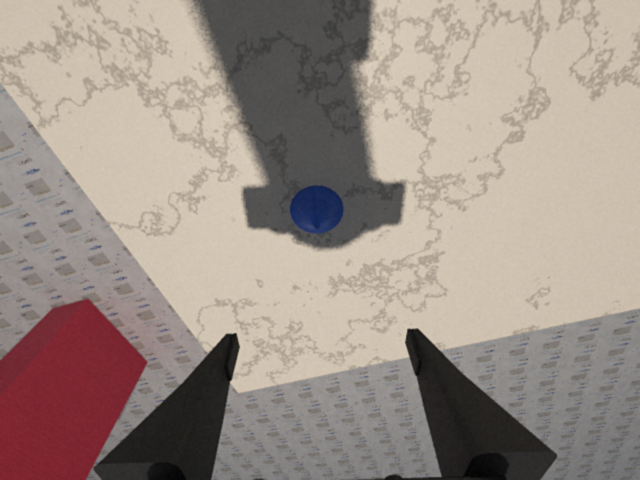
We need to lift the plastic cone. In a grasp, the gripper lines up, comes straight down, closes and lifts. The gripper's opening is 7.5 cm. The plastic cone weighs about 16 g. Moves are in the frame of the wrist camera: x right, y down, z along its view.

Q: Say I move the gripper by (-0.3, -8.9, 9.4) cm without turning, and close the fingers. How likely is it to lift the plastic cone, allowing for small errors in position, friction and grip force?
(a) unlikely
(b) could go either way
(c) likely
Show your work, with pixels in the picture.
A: Open fingertips: (266, 180) and (367, 177)
Their height above the table: 2.1 cm
Way in: clear.
Between the pads: nothing. They close 2.4 cm to the side of it.
Answer: a

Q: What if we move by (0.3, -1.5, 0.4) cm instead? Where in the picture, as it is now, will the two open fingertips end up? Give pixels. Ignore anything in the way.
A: (247, 304) and (410, 299)

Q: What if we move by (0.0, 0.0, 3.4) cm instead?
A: (254, 320) and (389, 316)
